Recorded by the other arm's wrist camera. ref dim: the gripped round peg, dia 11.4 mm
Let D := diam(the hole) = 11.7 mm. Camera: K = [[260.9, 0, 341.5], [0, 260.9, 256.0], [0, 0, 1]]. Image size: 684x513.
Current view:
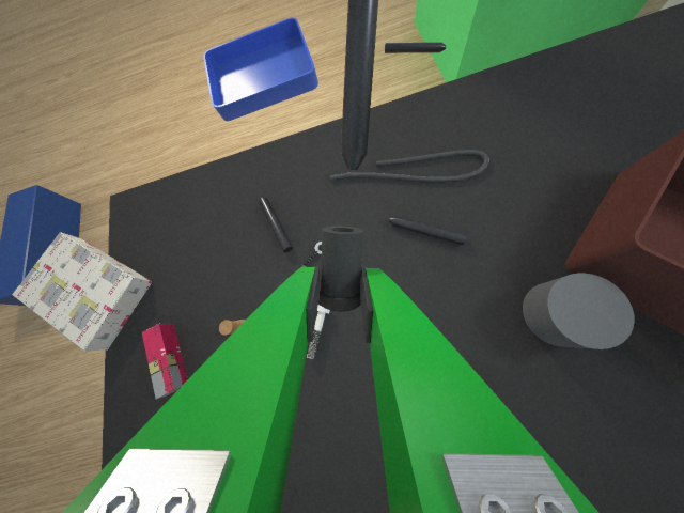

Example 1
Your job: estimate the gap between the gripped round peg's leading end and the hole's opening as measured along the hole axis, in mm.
28.9 mm

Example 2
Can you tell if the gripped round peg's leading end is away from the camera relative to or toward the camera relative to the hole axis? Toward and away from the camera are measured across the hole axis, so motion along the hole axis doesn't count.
toward

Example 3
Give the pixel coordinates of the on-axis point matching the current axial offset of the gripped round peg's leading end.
x=345, y=170

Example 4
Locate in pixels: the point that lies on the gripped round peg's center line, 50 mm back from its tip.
x=361, y=33

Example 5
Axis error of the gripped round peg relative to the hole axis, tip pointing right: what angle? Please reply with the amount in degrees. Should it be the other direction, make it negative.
-1

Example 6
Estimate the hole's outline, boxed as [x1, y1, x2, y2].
[331, 227, 354, 232]

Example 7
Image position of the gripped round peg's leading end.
x=352, y=169

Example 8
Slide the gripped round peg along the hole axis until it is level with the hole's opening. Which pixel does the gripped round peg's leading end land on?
x=349, y=233

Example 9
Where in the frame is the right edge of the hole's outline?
x=354, y=230

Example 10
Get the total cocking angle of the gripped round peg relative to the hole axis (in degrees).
1°
